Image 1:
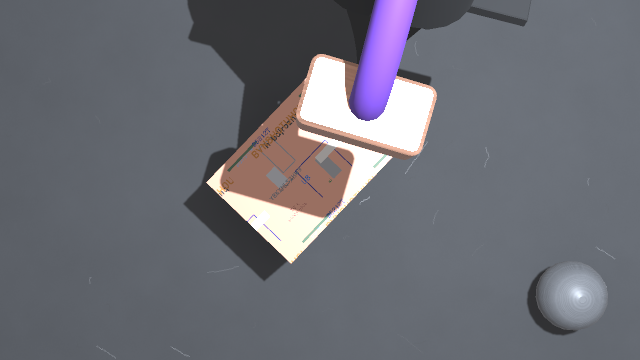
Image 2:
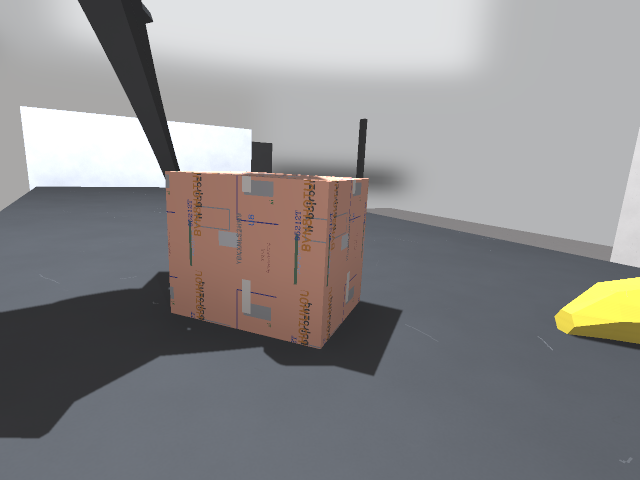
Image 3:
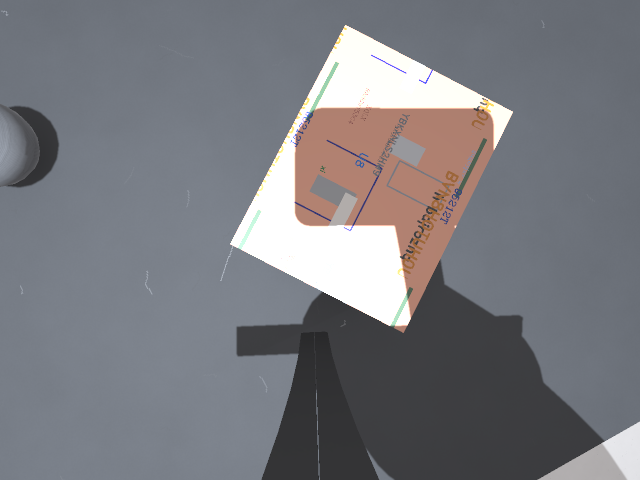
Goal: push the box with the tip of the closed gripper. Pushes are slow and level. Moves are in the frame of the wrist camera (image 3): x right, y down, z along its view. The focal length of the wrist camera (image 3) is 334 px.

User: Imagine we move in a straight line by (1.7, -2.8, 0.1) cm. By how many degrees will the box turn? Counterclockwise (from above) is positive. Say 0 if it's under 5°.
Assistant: 8

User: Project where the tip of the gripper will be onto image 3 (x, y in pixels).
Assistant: (363, 255)

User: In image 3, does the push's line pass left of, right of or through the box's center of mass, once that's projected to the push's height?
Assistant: Right of it

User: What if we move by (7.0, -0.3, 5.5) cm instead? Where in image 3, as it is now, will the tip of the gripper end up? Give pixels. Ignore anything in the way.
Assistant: (454, 299)

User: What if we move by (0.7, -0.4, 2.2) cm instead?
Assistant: (333, 311)

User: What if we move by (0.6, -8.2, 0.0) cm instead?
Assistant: (333, 96)

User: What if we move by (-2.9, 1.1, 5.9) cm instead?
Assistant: (259, 325)

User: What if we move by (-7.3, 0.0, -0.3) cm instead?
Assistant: (92, 340)

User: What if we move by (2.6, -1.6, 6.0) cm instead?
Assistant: (365, 274)

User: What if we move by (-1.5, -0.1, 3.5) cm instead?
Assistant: (282, 312)
